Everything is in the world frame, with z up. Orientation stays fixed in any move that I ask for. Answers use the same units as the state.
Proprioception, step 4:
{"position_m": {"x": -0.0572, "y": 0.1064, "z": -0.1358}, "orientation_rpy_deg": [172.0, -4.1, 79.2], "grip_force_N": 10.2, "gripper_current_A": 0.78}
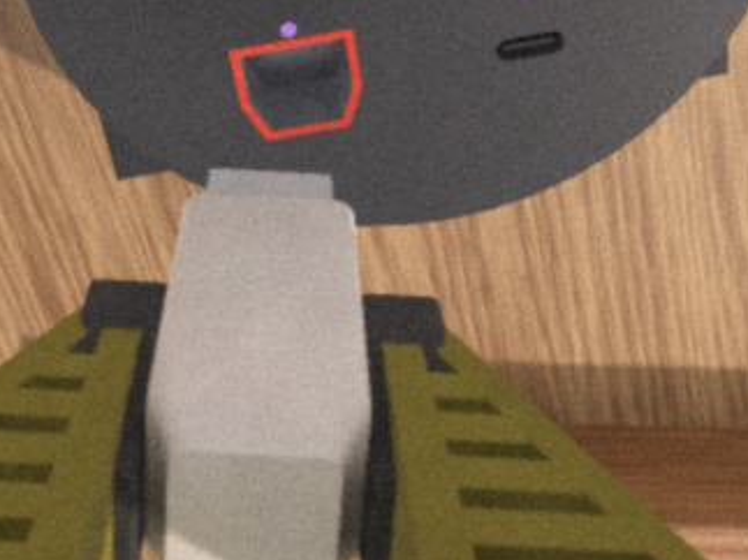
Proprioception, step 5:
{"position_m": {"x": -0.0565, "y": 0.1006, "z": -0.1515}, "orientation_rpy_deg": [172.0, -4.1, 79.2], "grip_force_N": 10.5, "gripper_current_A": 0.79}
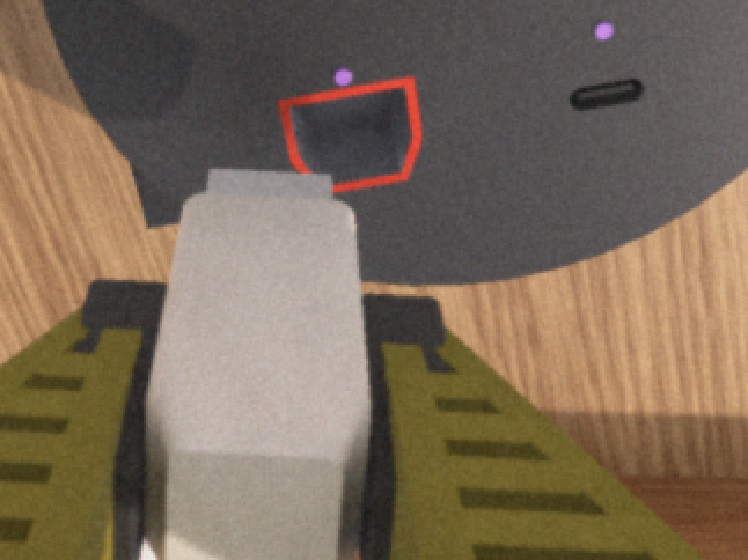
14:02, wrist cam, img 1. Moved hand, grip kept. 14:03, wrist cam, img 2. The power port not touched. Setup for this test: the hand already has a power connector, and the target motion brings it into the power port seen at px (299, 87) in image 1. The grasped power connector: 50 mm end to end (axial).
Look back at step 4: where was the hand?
{"x": -0.0572, "y": 0.1064, "z": -0.1358}

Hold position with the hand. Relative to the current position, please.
{"x": 0.0000, "y": 0.0000, "z": 0.0000}
